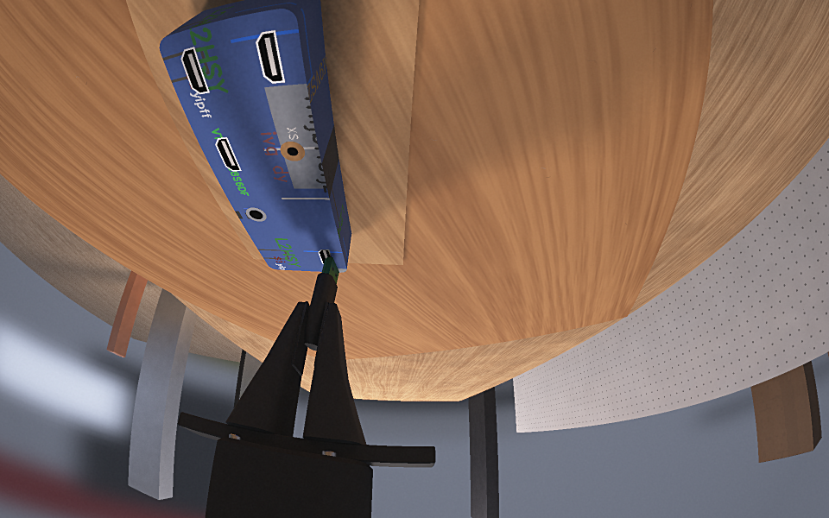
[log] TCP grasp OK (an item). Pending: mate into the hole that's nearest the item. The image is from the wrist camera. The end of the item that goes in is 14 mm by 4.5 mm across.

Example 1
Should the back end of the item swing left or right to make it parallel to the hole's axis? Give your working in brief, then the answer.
Tip at (331, 264)
30 mm back along its center line: (318, 322)
If it were straight, that would be at (323, 322)
The difference has a component of 5.3 px left
At about 2.22 px/mm, that's 5.3 / 2.22 = 2.4 mm
Its back end leans asin(2.4 / 30) = 5° that way, so its tip points right
Answer: right
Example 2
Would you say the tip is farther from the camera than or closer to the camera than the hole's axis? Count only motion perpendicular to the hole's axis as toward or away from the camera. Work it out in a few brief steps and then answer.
Tip at (331, 264), hole at (326, 257)
Gap along the axis ≈ 0.3 mm
Pushed straight in, it lands at (332, 263)
Its miss has a component of 4.6 px farther from the camera
Scale that way ≈ 1.01 px/mm
Offset = 4.6 / 1.01 = 4.6 mm
Answer: farther
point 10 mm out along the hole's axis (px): (322, 276)
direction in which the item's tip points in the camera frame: [0.08, -0.85, 0.53]
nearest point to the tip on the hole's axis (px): (325, 258)
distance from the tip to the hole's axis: 5.6 mm
